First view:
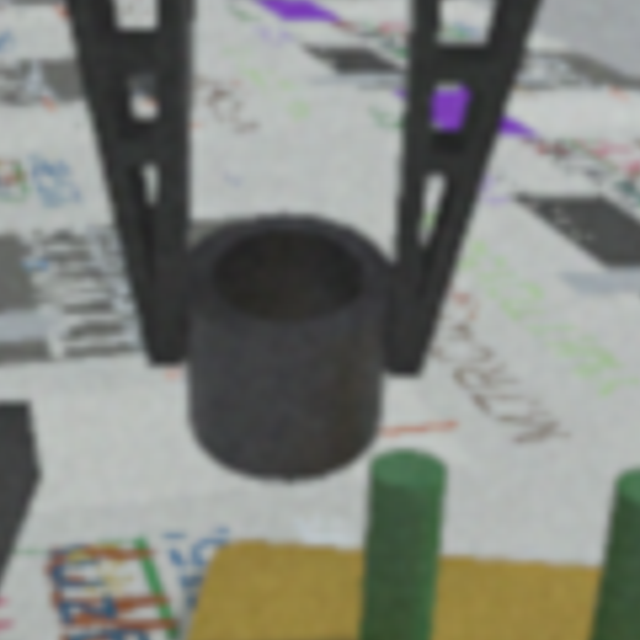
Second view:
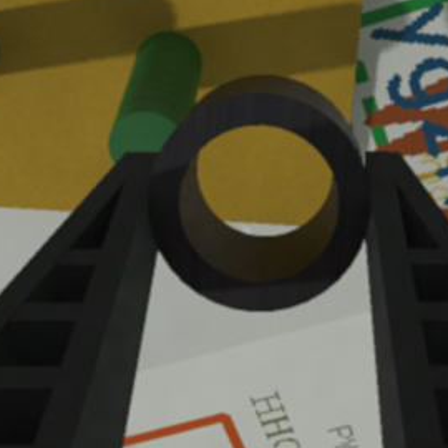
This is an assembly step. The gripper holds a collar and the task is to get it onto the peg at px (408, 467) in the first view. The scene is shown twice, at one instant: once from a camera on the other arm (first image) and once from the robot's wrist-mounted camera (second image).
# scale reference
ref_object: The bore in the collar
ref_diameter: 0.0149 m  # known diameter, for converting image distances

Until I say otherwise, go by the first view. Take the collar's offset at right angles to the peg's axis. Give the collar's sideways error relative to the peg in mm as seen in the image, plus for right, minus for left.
-13.6 mm

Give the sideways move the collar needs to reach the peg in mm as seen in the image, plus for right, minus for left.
+13.6 mm

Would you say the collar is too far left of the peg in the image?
Yes

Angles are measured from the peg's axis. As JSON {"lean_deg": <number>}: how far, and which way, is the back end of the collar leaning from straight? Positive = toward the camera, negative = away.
{"lean_deg": 18}
